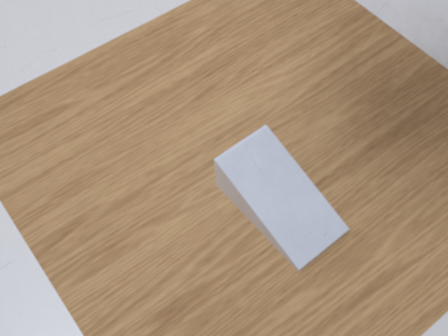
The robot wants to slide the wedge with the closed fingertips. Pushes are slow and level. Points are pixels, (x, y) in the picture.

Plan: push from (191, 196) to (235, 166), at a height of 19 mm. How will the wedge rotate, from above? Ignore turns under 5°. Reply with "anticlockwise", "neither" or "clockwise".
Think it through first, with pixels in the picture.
In the picture, it goes mostly right.
The center of mass is at (269, 187). Projected to the push's height, it's at (270, 180).
The push's line passes above the center of mass.
Pushing right, above the center of mass, turns it clockwise.
Answer: clockwise
